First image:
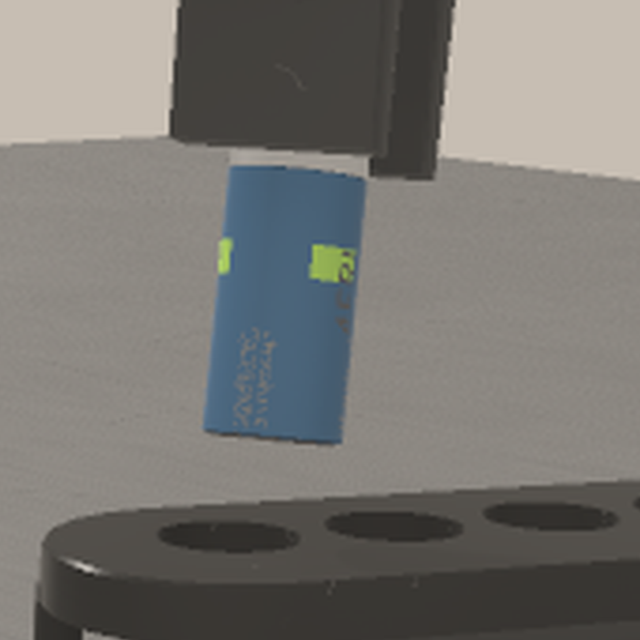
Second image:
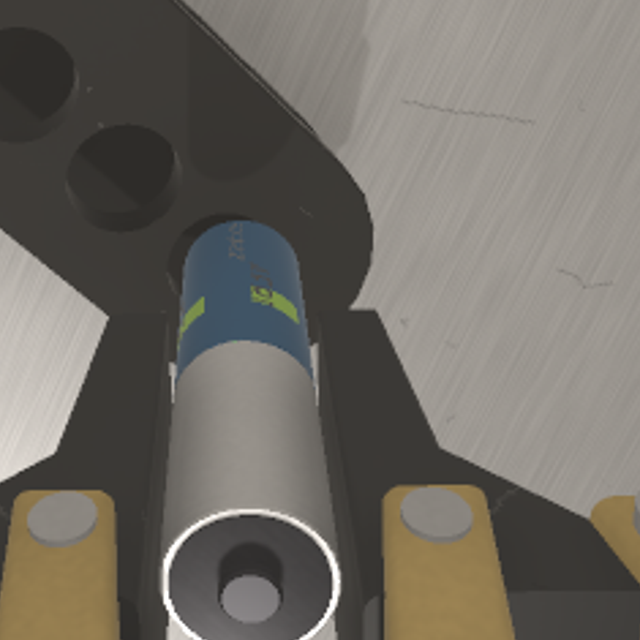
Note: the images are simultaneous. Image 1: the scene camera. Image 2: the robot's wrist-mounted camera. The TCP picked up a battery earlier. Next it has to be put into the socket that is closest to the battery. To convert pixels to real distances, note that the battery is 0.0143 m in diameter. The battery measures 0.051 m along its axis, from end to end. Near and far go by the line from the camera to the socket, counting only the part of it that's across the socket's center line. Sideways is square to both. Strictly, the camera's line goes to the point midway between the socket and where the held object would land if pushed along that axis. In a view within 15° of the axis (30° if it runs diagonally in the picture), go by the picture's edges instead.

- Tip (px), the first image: (272, 440)
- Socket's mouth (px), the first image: (229, 536)
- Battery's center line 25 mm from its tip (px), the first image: (296, 193)
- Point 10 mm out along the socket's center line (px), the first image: (233, 438)
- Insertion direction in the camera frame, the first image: [-0.04, 1.00, 0.03]
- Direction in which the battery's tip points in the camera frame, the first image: [-0.09, 0.98, -0.17]
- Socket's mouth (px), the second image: (222, 264)
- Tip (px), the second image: (241, 271)
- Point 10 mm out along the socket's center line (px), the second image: (238, 301)
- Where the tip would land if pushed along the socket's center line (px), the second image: (224, 235)
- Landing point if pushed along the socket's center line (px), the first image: (268, 541)
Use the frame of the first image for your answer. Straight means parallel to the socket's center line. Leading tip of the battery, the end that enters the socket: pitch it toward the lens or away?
Away
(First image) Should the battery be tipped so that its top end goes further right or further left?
left
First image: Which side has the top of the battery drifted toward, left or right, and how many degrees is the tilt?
Right, 4°
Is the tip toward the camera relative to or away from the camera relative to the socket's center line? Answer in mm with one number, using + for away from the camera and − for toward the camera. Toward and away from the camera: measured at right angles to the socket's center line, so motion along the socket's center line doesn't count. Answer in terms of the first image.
-1.7
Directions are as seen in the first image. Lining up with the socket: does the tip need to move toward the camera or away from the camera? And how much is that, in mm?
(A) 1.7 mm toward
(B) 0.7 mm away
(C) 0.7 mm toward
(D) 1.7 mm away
D
